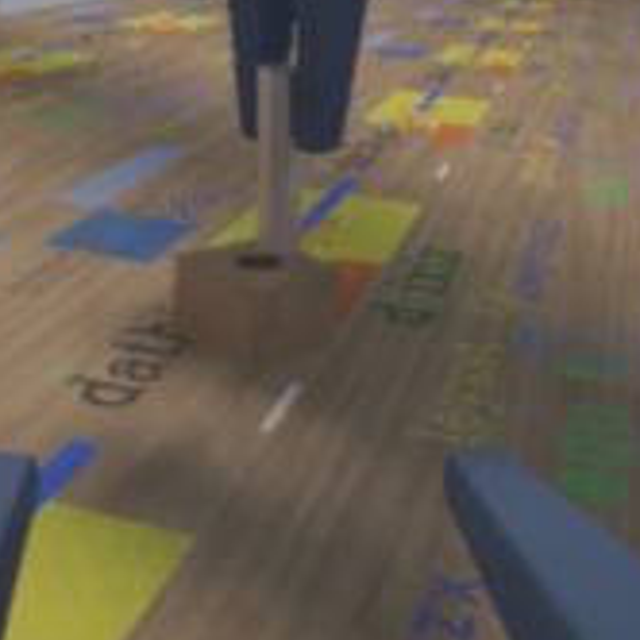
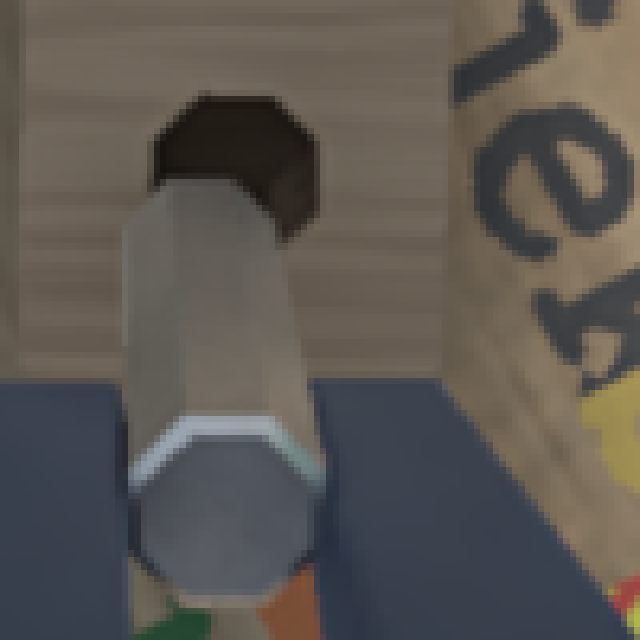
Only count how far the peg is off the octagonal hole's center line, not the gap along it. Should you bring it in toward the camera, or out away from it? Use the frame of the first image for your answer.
In toward the camera

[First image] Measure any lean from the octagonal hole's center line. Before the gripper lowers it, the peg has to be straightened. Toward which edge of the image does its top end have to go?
Right

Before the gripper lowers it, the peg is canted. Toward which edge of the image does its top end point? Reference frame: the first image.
Left

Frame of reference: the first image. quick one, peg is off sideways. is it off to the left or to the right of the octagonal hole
to the right

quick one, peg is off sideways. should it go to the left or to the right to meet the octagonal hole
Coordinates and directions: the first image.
to the left

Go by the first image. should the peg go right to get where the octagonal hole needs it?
no
